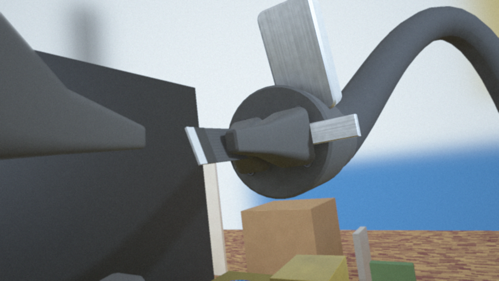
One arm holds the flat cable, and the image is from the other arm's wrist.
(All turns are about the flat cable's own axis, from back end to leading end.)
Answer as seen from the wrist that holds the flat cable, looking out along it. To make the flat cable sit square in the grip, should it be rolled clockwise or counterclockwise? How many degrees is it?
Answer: Counterclockwise, 16°
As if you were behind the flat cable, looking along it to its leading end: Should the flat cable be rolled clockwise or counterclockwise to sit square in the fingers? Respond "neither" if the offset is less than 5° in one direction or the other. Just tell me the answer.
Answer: Counterclockwise
